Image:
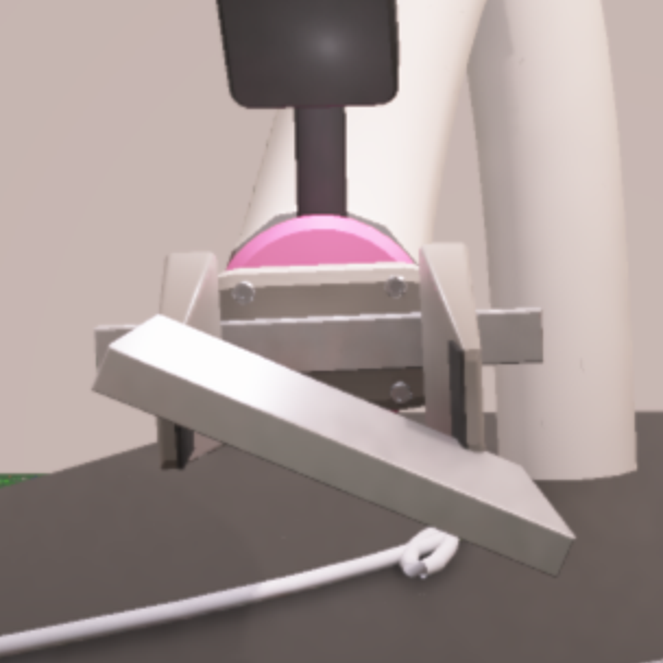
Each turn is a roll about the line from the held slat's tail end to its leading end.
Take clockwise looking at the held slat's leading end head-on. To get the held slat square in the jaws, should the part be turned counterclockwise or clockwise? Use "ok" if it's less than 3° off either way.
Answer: counterclockwise
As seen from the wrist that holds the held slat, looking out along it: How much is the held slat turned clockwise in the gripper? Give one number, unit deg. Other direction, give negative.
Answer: -26
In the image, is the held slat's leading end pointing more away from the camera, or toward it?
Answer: toward
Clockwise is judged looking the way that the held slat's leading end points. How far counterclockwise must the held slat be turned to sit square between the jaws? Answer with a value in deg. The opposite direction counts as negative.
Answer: -26
